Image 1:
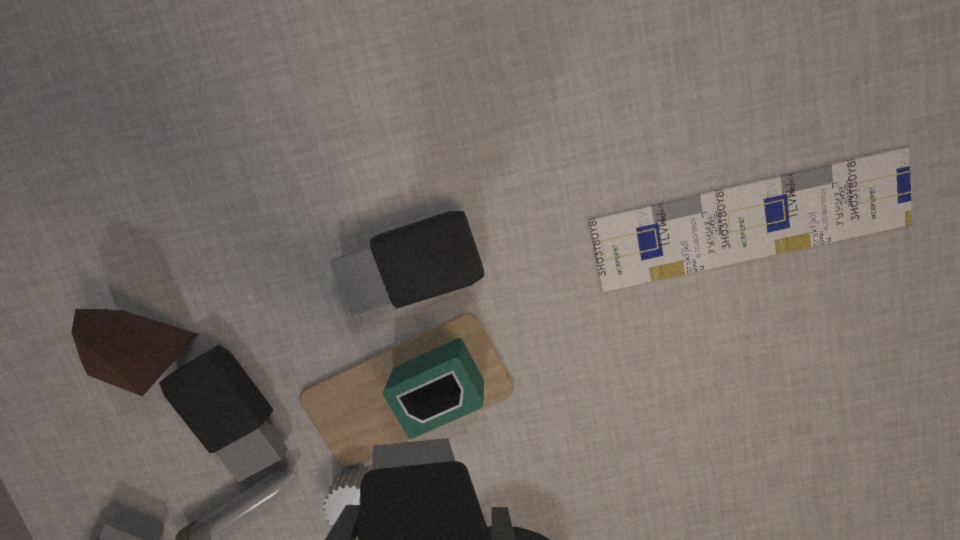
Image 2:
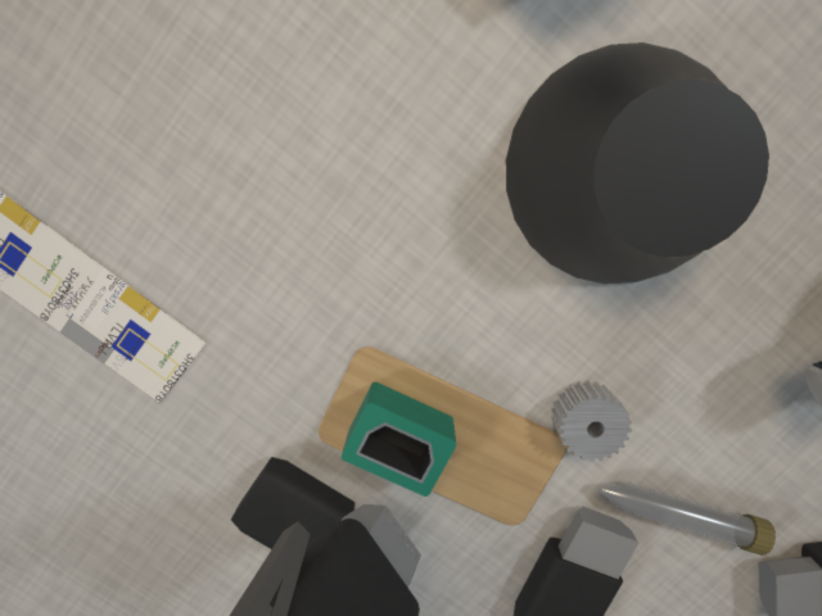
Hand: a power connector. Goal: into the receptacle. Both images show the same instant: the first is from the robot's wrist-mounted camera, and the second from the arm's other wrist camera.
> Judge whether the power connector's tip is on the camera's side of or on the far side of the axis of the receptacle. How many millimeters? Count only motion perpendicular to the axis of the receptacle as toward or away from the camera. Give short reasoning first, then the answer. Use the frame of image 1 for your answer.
Image 1: leading end at (411,460), receptacle at (433,399)
Image 2: leading end at (385,540), receptacle at (398,450)
Let g be the gap along the axis, d the offset away from image 1's camera, and s the offset to the right in image 1
s ≈ -2.5 mm
In image 1 it looks 20.0 mm out along the axis: 0.48 g + 0.88 d + 0.01 s = 20.0
In image 2 it looks 24.8 mm out along the axis: 0.46 g - 0.43 d - 0.78 s = 24.8
Solving: g = 47.0 mm, d = -2.9 mm
=> camera's side, 2.9 mm

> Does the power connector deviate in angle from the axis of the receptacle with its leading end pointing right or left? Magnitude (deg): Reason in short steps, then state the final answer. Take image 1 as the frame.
Leading end at (411,460)
30 mm back along its center line: (419,515)
If it were straight, that would be at (395,528)
The difference has a component of 20.5 px right
At about 3.79 px/mm, that's 20.5 / 3.79 = 5.4 mm
Its back end leans asin(5.4 / 30) = 10° that way, so its leading end points left
=> left, 10°

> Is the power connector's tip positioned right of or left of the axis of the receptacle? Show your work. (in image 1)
Leading end at (411,460), receptacle at (433,399)
Gap along the axis ≈ 47.1 mm
Pushed straight in, it lands at (428,391)
Its miss has a component of 6.1 px left
Scale that way ≈ 2.46 px/mm
Offset = 6.1 / 2.46 = 2.5 mm
=> left

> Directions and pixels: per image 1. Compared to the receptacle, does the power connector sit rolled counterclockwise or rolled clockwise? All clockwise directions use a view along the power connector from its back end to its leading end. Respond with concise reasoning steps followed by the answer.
Across its leading end, its midline runs from (373,464) to (448,456)
Matched to the receptacle, that would run from (378,480) to (444,441)
So it's rolled about 27° clockwise
=> clockwise

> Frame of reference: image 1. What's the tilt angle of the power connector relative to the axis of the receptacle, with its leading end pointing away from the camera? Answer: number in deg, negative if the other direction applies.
9

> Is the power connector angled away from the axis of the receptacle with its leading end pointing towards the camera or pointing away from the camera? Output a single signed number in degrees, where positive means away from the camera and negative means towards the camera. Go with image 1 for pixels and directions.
9
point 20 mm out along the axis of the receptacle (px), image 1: (427,425)
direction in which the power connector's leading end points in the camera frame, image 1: [-0.19, -0.13, 0.97]
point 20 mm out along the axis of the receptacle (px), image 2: (396,479)
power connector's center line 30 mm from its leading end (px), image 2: (350,605)
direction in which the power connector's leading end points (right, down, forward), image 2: [0.24, -0.14, 0.96]
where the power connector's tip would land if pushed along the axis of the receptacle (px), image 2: (393,459)
